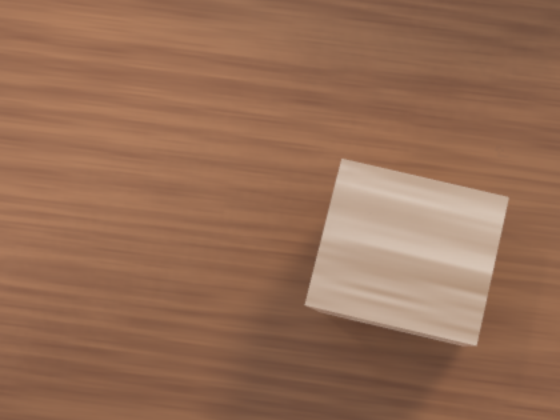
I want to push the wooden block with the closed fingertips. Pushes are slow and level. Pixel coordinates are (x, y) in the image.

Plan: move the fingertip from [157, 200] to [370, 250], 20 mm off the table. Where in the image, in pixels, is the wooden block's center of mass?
[407, 259]

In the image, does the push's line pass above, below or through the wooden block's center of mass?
Through it

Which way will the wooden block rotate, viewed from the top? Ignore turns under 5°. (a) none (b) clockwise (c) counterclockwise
a
